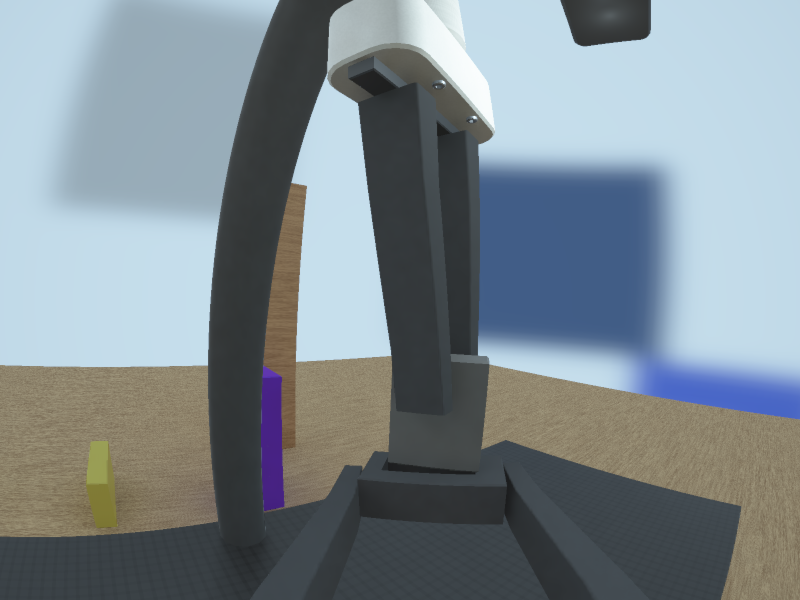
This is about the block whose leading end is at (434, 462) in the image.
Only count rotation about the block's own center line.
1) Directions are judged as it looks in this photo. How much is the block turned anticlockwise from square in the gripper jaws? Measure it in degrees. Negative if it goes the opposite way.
19

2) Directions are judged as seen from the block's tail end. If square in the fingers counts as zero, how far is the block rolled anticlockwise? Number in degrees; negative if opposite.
19
